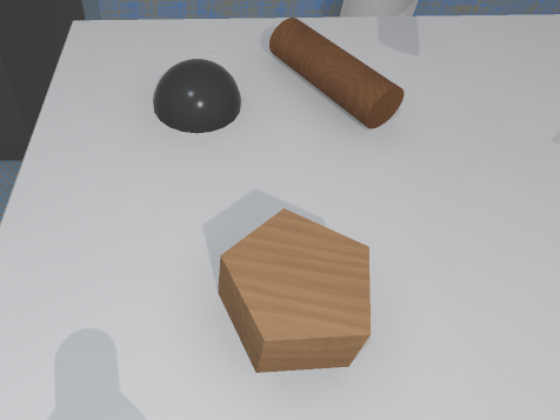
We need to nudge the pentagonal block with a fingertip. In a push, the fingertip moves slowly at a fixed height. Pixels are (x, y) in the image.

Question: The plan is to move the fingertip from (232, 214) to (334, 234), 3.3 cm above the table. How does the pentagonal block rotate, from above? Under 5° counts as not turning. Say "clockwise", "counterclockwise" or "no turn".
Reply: clockwise
